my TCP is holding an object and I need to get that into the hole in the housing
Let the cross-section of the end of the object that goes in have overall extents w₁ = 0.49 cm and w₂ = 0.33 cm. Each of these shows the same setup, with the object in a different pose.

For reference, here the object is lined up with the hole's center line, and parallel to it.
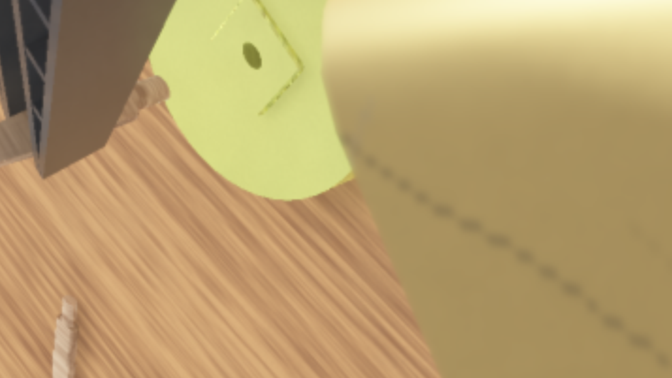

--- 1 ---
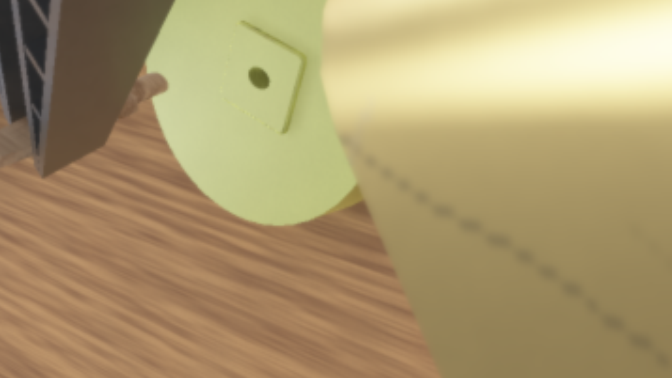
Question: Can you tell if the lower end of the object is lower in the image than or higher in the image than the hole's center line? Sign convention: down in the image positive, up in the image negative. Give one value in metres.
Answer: -0.003
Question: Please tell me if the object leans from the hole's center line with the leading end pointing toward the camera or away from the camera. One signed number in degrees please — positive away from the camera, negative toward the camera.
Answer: -3
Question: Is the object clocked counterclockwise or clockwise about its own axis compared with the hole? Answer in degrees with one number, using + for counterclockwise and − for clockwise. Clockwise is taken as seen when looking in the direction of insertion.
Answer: 0
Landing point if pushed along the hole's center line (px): (263,58)
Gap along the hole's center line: 0.026 m

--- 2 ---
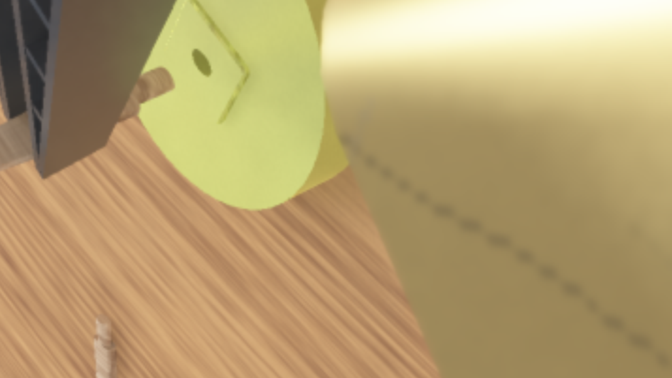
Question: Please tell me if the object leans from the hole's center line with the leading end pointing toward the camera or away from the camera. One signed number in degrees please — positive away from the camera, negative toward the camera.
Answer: 0
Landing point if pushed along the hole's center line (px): (202,62)
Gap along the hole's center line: 0.008 m

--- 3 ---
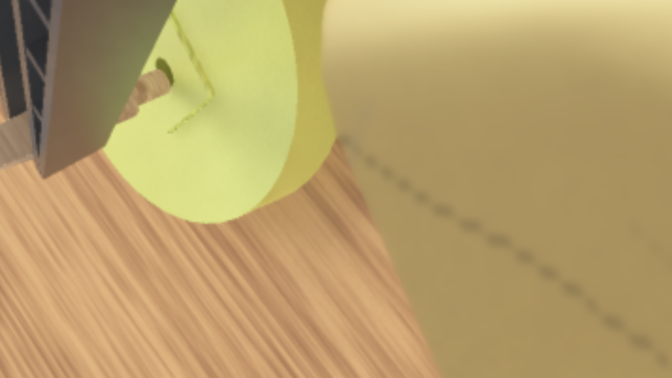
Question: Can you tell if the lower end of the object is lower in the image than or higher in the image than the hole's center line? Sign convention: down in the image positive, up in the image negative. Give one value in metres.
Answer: 0.001
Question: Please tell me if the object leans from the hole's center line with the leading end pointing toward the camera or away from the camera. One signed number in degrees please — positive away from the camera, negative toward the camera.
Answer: -2
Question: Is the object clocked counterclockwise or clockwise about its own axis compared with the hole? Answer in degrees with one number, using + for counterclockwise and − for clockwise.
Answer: 8
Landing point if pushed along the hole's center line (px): (168,79)
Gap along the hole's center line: 0.001 m

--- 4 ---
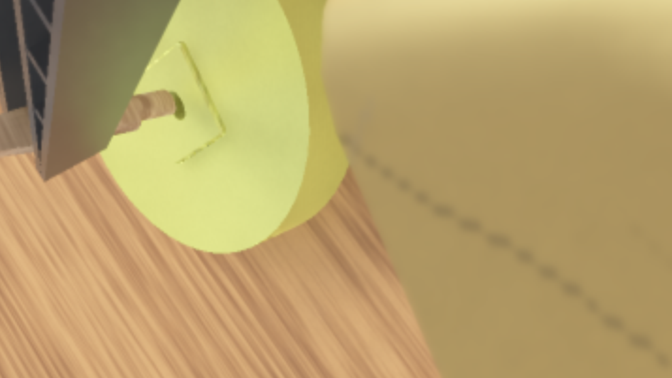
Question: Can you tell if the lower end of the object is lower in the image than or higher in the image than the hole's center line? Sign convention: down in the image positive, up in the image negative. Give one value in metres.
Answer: -0.001
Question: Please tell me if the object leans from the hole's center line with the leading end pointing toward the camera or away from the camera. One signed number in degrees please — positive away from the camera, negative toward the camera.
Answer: -1
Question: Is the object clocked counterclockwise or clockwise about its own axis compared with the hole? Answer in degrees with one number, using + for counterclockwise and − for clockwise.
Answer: 12
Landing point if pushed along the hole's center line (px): (180,97)
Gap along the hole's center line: 0.003 m

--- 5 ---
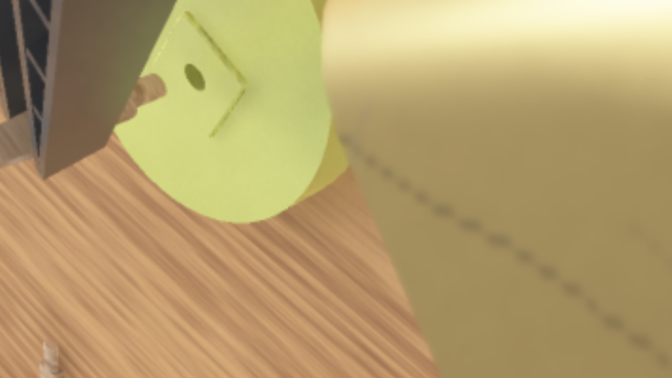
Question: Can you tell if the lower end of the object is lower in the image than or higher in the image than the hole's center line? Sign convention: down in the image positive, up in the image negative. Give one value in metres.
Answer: -0.001
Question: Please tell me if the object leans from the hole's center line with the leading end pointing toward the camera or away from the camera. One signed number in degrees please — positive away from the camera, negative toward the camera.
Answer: 1
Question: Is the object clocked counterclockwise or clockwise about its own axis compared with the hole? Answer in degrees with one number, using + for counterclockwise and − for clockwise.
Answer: -1
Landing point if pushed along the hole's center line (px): (185,72)
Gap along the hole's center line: 0.007 m
